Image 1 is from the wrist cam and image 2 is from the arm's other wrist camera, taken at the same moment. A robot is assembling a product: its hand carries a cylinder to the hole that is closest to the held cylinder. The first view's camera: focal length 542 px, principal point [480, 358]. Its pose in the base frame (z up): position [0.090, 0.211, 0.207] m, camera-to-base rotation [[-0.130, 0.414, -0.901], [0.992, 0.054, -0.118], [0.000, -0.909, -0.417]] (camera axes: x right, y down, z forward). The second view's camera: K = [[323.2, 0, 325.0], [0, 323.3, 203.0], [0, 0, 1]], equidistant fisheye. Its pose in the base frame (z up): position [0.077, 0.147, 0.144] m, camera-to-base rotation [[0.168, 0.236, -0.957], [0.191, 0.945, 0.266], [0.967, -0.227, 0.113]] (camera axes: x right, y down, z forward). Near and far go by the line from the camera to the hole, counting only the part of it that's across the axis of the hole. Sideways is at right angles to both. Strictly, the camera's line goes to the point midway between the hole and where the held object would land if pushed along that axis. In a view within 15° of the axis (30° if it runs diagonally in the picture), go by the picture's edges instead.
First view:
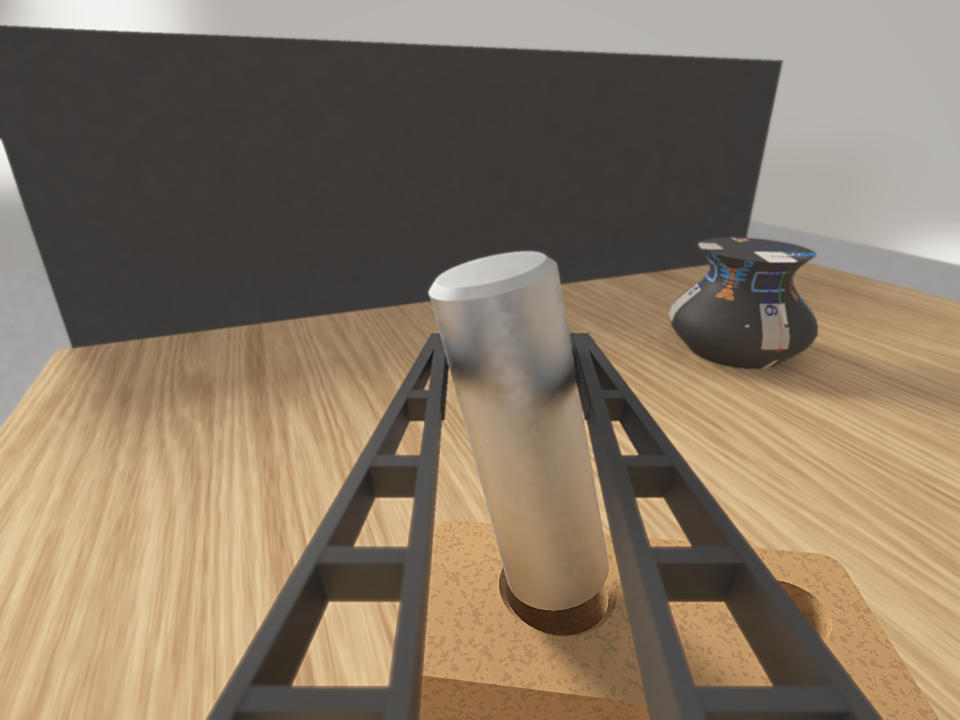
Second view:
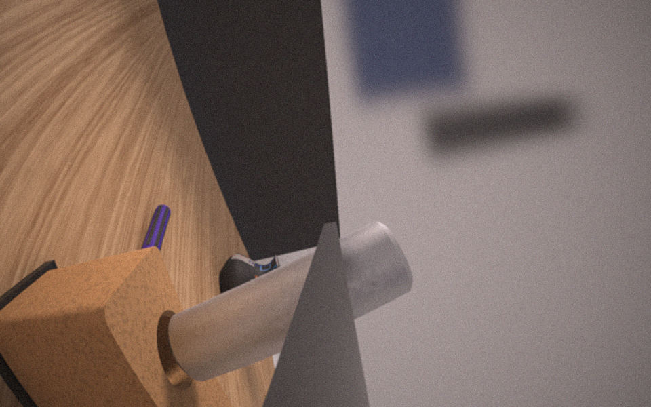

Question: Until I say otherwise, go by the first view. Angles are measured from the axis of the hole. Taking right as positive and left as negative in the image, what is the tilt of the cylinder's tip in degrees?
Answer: 13°

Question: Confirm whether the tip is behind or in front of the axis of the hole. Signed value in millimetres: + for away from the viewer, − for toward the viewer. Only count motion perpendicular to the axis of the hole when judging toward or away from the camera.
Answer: 0
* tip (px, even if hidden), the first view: [557, 573]
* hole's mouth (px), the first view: [557, 585]
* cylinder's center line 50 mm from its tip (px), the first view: [522, 413]
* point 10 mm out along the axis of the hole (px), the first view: [559, 557]
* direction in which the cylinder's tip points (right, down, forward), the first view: [0.22, 0.90, 0.38]
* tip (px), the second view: [187, 348]
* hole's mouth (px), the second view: [176, 350]
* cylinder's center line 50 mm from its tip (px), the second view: [305, 298]
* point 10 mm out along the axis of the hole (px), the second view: [200, 346]
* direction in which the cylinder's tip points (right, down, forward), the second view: [-0.90, 0.43, -0.05]
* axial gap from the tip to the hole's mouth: 5 mm
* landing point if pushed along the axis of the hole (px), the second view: [176, 350]
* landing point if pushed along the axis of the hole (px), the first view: [556, 585]

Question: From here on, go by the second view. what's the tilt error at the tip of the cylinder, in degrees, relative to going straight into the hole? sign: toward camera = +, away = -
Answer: -7°

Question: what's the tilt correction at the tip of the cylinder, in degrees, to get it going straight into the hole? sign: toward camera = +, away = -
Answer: +7°
